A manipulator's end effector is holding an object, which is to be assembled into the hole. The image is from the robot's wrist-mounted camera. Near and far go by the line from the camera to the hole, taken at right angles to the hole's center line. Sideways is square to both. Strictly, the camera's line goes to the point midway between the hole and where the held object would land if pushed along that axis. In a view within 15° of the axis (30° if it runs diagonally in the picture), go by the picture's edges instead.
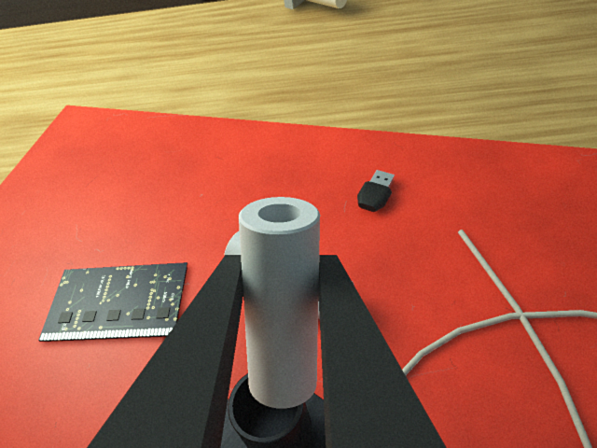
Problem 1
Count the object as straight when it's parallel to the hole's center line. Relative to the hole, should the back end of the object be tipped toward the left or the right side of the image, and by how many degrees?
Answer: Toward the left side, 16 degrees
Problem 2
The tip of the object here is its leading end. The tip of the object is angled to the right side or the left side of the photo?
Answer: It is angled to the left side.
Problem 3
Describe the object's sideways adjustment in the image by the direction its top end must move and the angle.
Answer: Left, 16°
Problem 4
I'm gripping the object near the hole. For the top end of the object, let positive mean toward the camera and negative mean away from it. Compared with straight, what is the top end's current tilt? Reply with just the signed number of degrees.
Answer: -19
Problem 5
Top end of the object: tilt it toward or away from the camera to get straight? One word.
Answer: toward
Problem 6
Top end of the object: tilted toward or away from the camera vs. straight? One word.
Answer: away
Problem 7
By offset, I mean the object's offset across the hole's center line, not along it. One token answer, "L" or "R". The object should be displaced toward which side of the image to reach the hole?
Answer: L
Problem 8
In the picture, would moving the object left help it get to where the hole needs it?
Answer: Yes
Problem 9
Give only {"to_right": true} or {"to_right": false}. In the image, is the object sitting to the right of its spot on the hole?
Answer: {"to_right": true}
